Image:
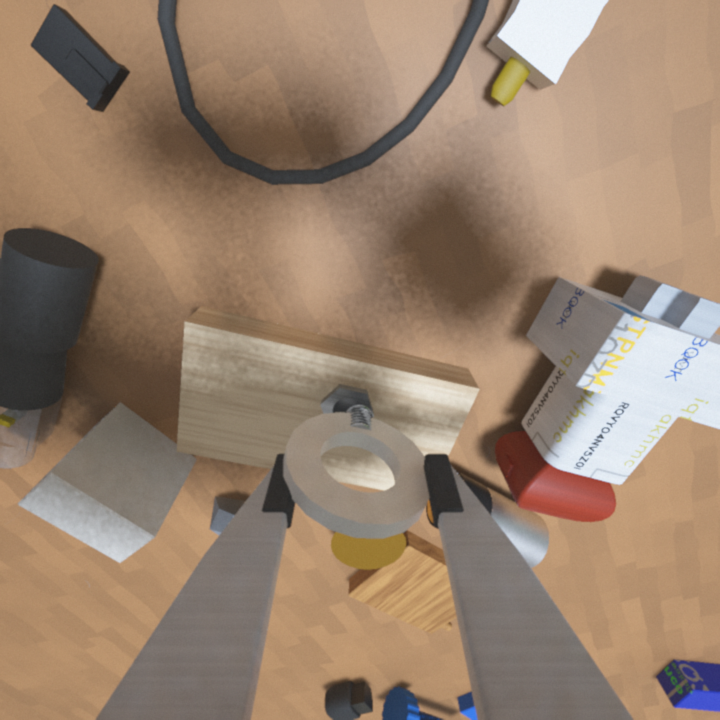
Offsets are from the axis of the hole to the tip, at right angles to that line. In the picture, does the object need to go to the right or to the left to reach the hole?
It needs to go to the left.

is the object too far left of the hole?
no
